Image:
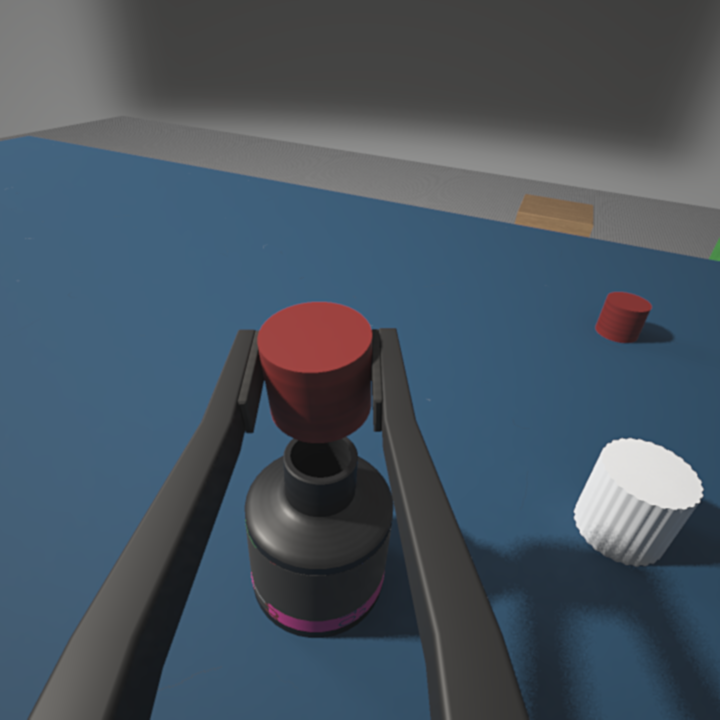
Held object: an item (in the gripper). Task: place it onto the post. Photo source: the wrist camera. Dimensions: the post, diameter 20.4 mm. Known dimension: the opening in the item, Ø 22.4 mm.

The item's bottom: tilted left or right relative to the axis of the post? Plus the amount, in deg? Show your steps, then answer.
Bottom at (321, 404)
20 mm back along its center line: (315, 342)
If it were straight, that would be at (322, 337)
The difference has a component of 6.7 px left
At about 4.47 px/mm, that's 6.7 / 4.47 = 1.5 mm
Its top leans asin(1.5 / 20) = 4° that way, so its bottom points right
Answer: 4° right

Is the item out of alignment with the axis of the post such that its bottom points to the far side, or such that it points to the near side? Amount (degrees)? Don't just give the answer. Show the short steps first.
If it were straight, the item would be seen about 50° from end-on
It's seen about 44° from end-on
Its top leans 50 - 44 = 6° to the near side, so its bottom points to the far side
Answer: 6° to the far side

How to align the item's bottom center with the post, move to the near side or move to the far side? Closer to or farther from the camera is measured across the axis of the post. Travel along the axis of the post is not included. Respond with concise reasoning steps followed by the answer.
Bottom at (321, 404), post at (321, 454)
Gap along the axis ≈ 18.7 mm
Pushed straight on, it lands at (320, 457)
Its miss has a component of 3.1 px to the near side
Scale that way ≈ 2.71 px/mm
Offset = 3.1 / 2.71 = 1.1 mm
Answer: far side

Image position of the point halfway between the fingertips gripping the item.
(318, 344)

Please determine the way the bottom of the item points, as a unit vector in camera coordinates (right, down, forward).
[0.01, 0.75, 0.66]
